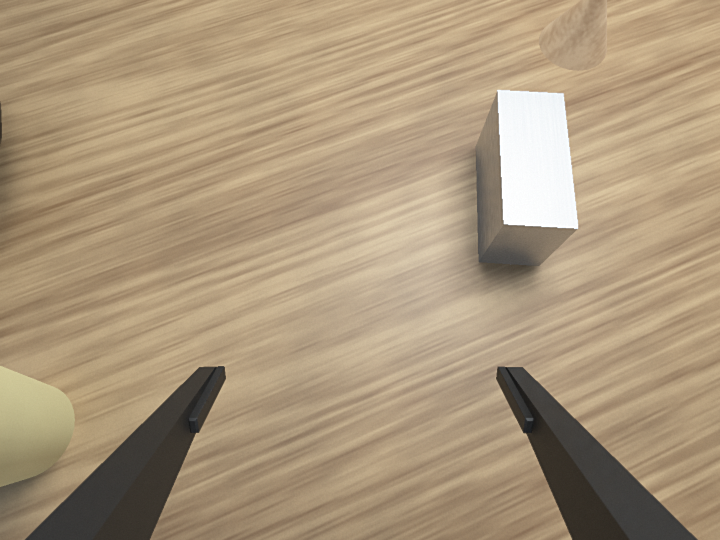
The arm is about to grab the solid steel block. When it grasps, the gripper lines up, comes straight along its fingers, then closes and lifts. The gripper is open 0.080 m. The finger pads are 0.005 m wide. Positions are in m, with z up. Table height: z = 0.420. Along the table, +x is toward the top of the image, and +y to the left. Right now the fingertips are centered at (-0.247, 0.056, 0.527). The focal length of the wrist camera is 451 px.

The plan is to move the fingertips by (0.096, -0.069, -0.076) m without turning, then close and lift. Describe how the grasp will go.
It swings in the fingers, since they grip too far from its center of mass.

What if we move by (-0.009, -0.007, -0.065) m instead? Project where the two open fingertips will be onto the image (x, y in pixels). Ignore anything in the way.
(281, 413) and (471, 413)

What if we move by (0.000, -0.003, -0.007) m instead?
(243, 375) and (500, 375)
